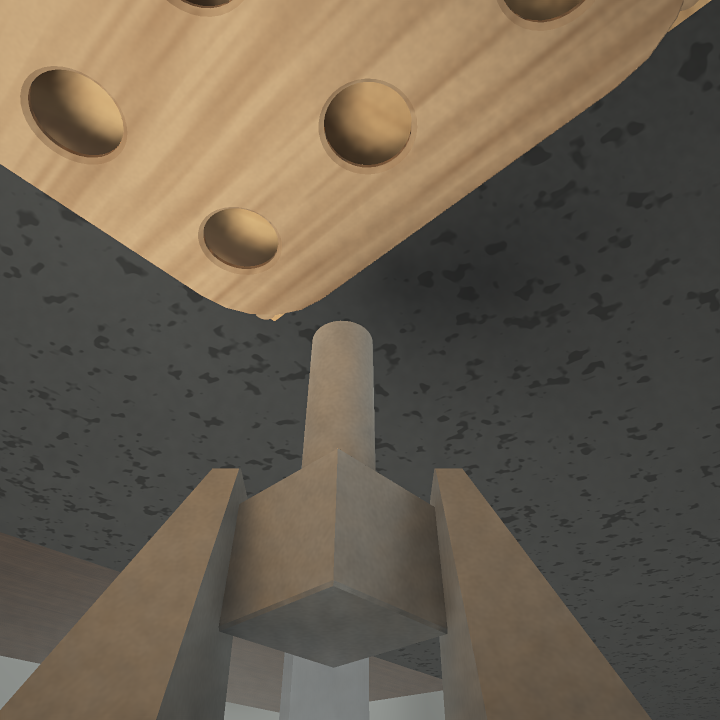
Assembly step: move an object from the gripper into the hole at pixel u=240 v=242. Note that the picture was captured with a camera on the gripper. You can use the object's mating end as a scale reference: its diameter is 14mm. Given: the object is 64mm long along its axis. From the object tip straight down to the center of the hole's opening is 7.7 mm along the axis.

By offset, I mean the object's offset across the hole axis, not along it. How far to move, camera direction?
19 mm toward the camera.
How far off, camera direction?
19 mm too far from the camera.
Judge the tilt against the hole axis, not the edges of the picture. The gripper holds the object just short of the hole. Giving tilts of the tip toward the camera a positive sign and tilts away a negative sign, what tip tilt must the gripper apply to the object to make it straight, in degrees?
+3°
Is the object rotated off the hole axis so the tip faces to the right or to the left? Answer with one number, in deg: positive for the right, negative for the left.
0
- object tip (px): [342, 343]
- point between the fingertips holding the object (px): [338, 483]
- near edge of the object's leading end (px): [347, 321]
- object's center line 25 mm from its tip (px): [339, 429]
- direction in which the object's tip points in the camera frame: [0.00, -0.71, 0.70]
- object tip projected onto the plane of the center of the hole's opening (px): [343, 319]
